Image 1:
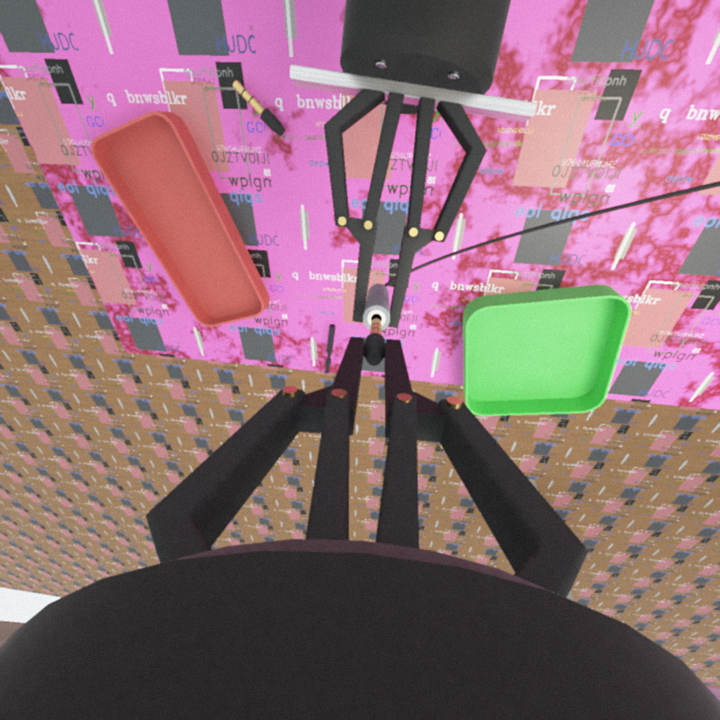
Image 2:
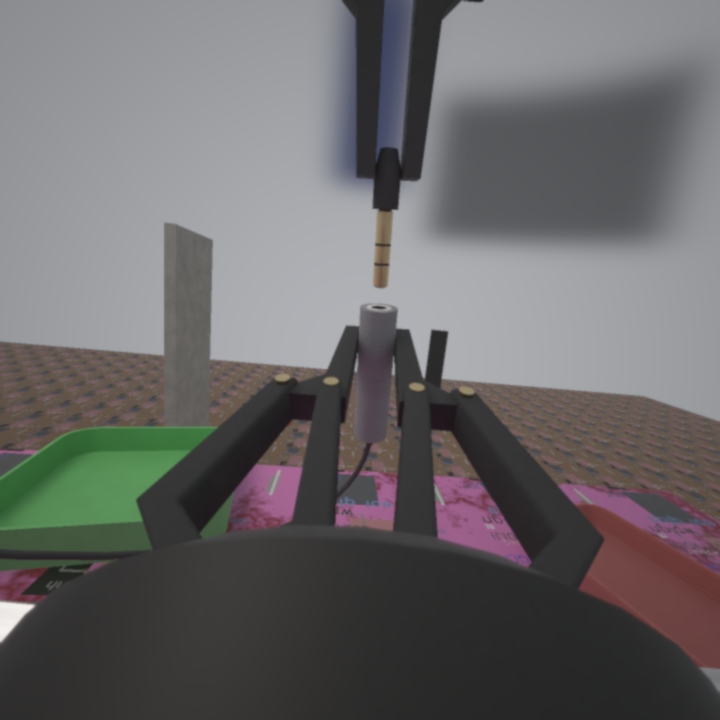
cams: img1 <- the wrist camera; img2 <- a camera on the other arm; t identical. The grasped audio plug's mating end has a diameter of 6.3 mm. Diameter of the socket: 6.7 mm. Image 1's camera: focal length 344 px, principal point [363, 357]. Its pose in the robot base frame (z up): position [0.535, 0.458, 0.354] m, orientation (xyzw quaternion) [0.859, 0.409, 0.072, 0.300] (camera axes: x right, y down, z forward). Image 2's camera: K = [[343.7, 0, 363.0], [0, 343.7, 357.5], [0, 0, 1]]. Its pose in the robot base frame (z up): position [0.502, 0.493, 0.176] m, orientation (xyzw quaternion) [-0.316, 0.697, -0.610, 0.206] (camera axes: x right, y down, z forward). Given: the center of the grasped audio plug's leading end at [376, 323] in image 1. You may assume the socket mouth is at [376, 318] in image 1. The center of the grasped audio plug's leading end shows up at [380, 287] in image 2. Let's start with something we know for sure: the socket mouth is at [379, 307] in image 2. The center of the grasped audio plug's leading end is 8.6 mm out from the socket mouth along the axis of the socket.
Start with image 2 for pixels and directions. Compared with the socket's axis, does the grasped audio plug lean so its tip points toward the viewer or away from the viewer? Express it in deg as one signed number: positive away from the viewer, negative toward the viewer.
-0.1
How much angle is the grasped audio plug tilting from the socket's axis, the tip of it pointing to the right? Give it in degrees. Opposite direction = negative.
0.2
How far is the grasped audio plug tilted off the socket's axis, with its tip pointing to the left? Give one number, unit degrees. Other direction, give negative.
-0.2
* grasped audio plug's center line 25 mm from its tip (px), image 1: [375, 338]
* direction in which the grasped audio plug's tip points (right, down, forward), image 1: [0.05, -0.41, 0.91]
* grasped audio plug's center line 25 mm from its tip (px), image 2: [384, 223]
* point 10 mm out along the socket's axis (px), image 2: [380, 284]
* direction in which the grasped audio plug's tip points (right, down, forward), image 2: [-0.05, 0.93, 0.37]
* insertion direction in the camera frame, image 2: [-0.05, 0.93, 0.37]
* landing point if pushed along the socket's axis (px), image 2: [378, 307]
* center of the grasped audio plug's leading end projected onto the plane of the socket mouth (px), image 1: [376, 318]
